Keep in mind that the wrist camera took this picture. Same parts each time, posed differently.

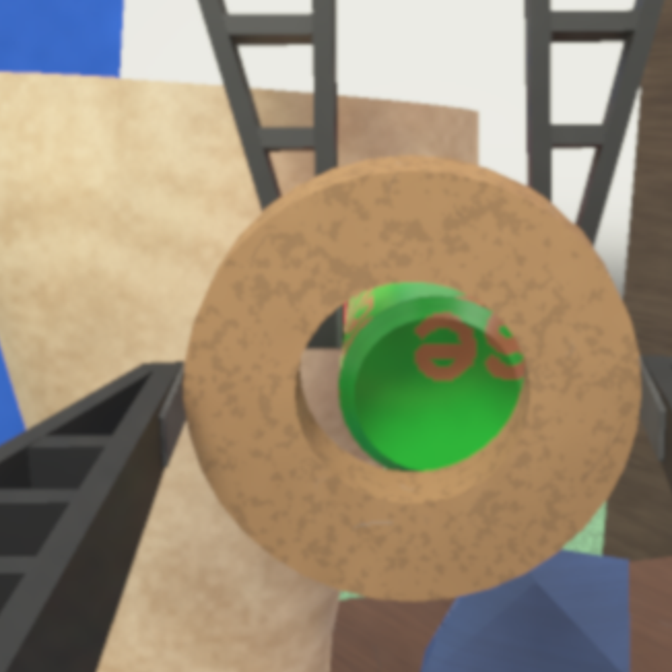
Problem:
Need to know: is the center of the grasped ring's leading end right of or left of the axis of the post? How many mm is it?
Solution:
Left, 2.7 mm

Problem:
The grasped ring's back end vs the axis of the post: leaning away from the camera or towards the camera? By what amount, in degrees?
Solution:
0.0°

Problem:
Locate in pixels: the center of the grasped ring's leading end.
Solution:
(412, 368)

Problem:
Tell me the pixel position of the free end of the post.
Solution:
(436, 396)

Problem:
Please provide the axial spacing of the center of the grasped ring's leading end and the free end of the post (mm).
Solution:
9.7 mm

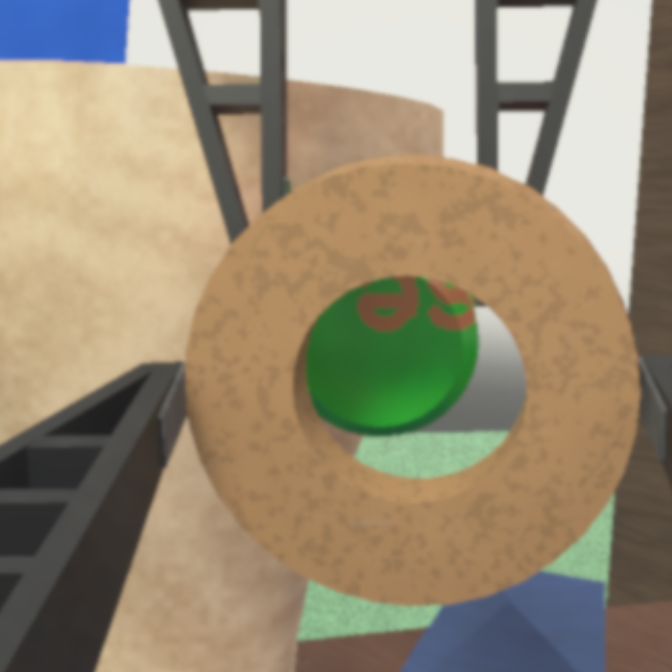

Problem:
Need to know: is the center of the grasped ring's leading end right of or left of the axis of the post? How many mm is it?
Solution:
Right, 4.3 mm

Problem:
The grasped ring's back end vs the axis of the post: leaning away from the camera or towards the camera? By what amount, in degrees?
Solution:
Towards, 1.4°

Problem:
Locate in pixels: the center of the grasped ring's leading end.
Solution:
(416, 371)

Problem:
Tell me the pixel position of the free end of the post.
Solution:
(379, 347)

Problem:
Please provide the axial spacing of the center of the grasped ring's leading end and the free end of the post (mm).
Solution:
9.5 mm

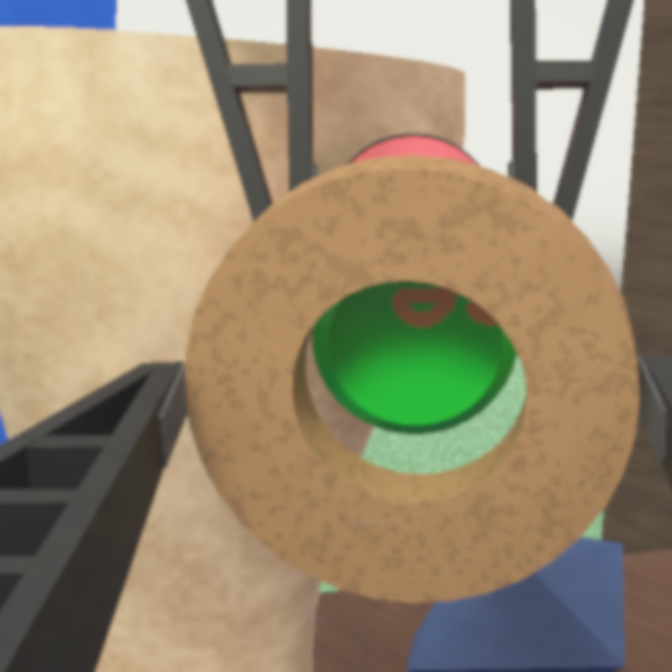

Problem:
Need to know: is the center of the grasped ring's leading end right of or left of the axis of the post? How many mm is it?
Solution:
0.0 mm

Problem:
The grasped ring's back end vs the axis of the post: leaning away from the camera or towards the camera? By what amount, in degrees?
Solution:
Towards, 0.9°

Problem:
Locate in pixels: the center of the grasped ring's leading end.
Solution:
(416, 369)

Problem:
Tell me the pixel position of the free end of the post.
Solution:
(415, 343)

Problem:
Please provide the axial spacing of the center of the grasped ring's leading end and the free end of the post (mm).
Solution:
2.7 mm

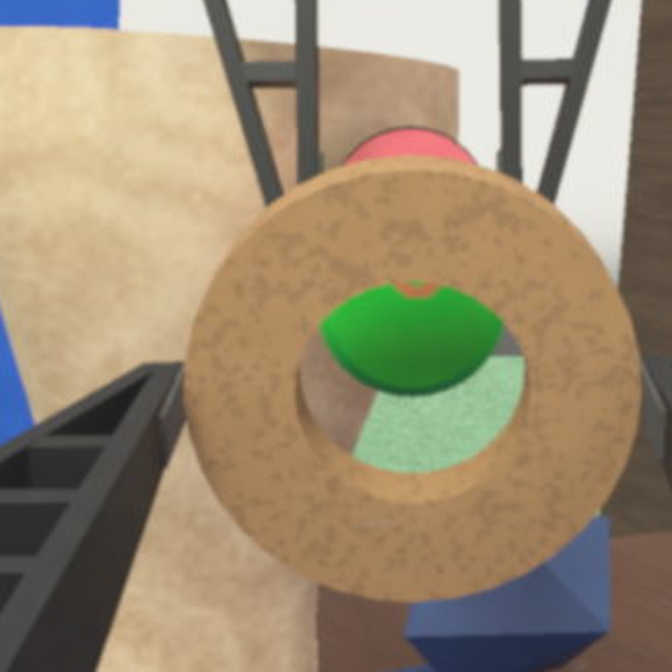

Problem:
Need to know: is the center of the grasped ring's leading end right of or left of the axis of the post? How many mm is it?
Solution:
0.0 mm

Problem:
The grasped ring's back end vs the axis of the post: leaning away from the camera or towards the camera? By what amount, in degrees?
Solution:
0.0°

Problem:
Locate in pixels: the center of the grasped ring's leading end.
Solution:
(412, 368)

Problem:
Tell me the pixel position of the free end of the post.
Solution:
(411, 313)

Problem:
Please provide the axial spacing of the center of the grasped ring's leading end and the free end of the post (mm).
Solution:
20.6 mm

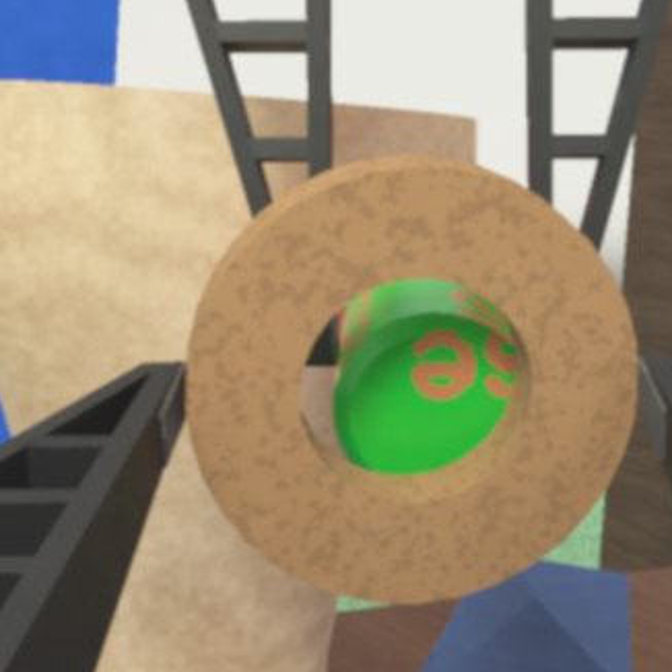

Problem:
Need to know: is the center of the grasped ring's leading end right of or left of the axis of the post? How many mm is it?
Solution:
Left, 3.0 mm

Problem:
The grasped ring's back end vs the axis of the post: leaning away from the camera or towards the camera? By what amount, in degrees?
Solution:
Towards, 1.9°

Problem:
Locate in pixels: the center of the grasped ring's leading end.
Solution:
(406, 369)

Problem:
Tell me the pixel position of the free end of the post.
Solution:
(434, 416)

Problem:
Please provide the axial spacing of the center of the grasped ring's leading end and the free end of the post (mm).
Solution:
3.6 mm

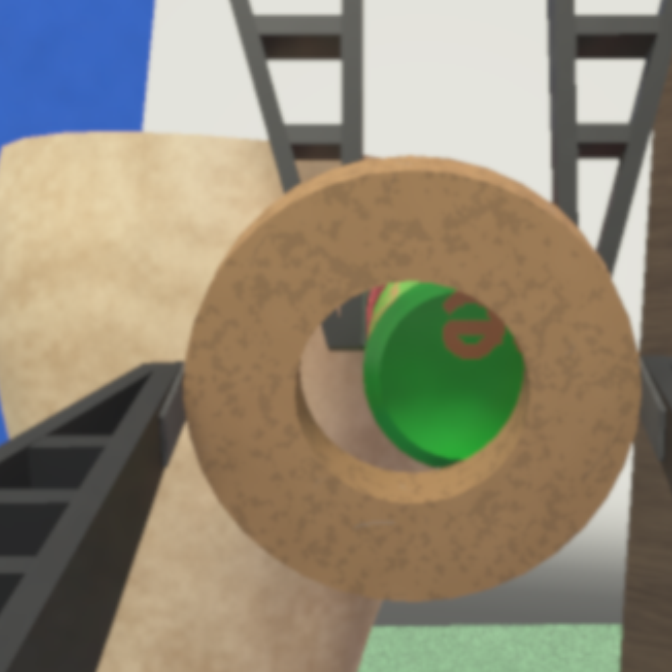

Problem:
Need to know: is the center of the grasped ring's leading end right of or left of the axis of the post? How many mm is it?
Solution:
Left, 6.0 mm

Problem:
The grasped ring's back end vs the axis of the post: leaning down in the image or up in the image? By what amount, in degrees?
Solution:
Down, 10.4°

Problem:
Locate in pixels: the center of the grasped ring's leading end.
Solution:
(412, 368)

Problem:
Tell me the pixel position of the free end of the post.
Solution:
(464, 375)

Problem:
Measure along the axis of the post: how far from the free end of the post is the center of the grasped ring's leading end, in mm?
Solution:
Hard to tell from nearly end-on: probably 3 to 21 mm. A look from the side would help.

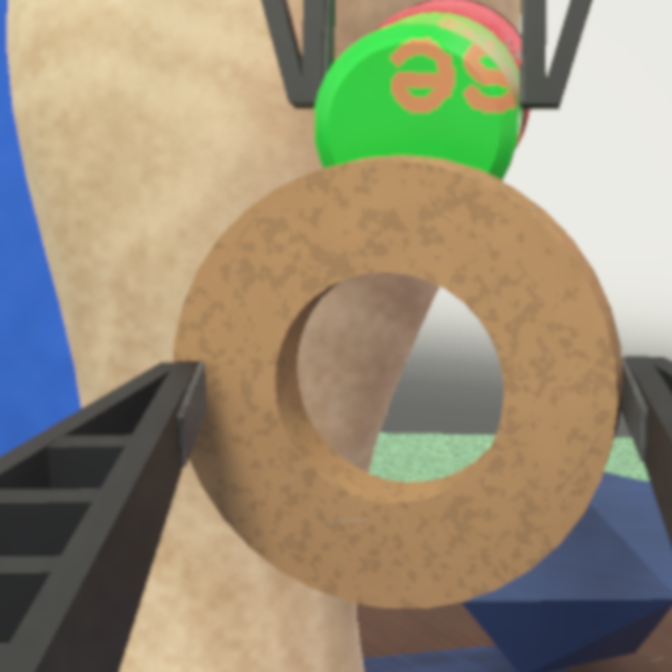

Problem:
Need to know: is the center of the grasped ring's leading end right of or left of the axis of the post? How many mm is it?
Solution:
Left, 0.1 mm

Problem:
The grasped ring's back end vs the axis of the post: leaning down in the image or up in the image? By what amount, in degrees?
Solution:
Up, 4.2°

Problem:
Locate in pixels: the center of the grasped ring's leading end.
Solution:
(404, 373)

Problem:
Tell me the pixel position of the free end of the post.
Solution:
(413, 129)

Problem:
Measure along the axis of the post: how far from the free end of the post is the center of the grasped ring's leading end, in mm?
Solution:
Hard to tell from nearly end-on: probably 6 to 23 mm. A look from the side would help.

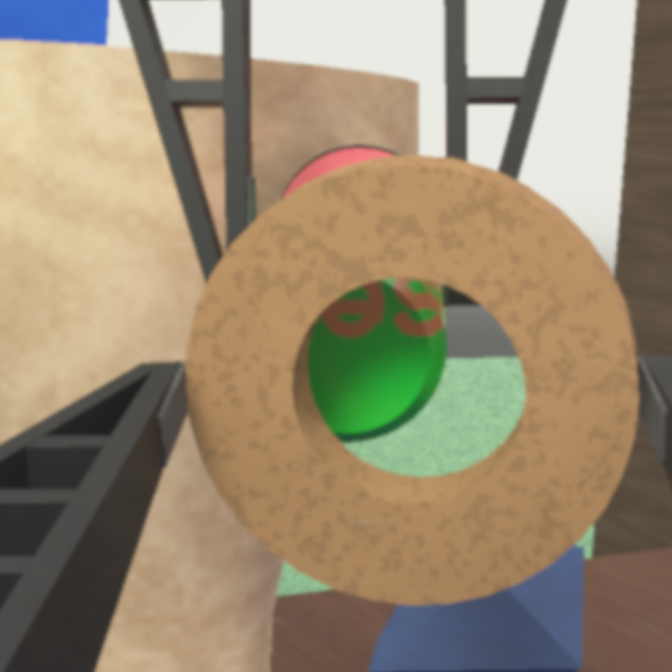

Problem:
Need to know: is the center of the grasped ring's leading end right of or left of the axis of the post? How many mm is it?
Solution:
Right, 8.2 mm

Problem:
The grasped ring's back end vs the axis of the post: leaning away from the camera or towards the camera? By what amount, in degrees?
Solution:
Towards, 2.7°

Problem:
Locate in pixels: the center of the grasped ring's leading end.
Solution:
(417, 370)

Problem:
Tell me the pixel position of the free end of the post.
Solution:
(344, 353)

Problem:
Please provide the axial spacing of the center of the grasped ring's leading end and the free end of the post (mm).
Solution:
6.3 mm
